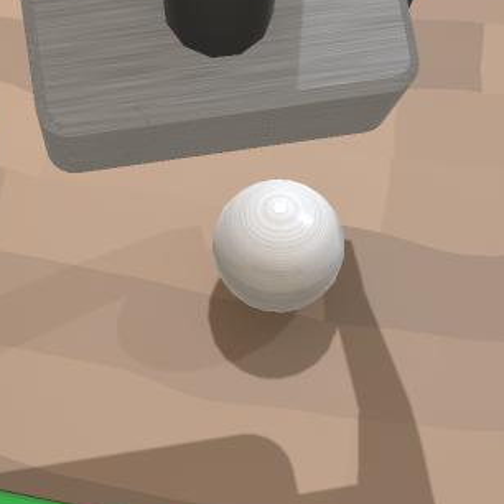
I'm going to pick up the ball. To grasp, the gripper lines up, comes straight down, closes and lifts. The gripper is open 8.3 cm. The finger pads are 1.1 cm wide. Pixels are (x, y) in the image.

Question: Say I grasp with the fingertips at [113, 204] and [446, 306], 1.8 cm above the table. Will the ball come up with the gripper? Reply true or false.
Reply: true
